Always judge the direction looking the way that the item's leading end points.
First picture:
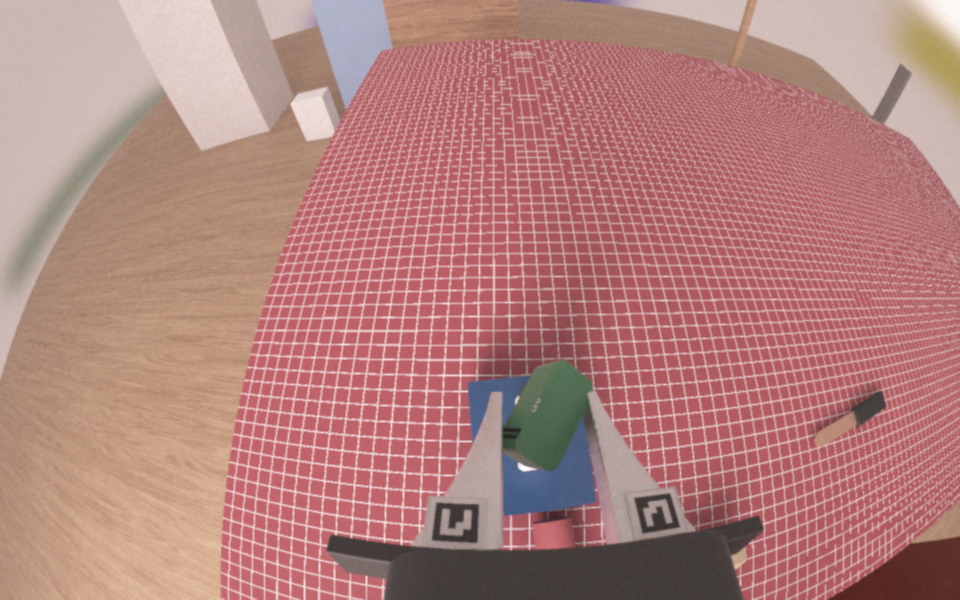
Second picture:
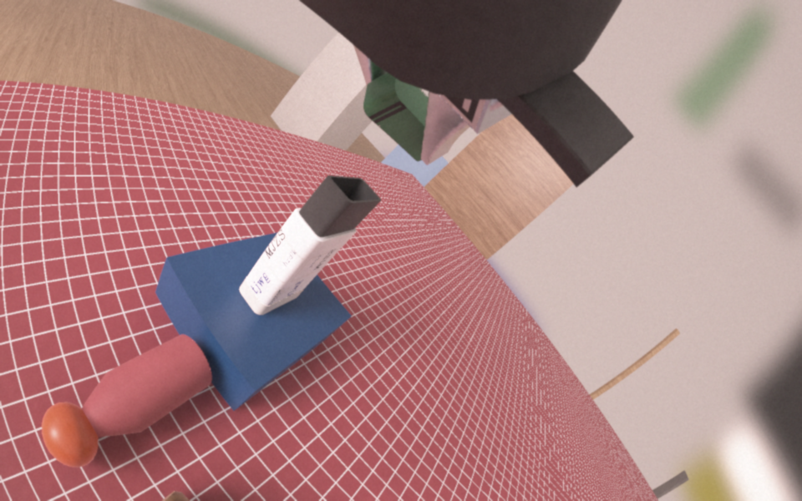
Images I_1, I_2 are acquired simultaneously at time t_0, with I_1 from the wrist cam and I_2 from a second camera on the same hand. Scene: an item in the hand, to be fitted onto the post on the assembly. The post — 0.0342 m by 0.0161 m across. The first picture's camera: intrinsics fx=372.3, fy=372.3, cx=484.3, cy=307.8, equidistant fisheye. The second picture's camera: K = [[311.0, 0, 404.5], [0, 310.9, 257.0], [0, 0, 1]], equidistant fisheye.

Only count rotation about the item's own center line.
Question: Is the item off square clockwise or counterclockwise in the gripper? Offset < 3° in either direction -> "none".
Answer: Clockwise
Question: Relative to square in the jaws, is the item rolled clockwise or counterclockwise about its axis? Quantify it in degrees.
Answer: 31° clockwise
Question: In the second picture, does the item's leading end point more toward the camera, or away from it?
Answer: Away
